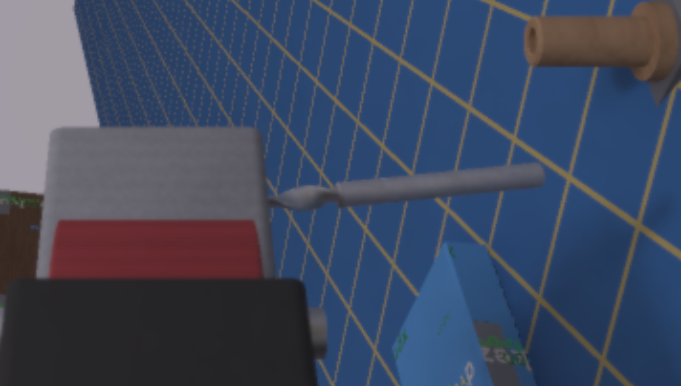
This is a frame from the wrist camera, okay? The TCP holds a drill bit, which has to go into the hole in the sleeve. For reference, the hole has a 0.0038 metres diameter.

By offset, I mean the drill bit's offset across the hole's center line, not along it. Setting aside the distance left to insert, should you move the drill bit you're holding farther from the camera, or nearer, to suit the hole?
Farther
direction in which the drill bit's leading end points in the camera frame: [0.99, -0.09, 0.12]
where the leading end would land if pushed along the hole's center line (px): (575, 174)
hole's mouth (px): (531, 41)
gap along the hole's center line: 4.5 mm
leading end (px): (540, 174)

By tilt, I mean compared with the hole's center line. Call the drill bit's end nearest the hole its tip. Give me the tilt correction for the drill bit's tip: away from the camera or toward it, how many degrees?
Toward the camera, 7°

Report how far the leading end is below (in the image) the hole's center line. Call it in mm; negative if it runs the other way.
18.2
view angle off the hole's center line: 72°

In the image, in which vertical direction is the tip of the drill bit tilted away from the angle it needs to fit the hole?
Up
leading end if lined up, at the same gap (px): (500, 41)
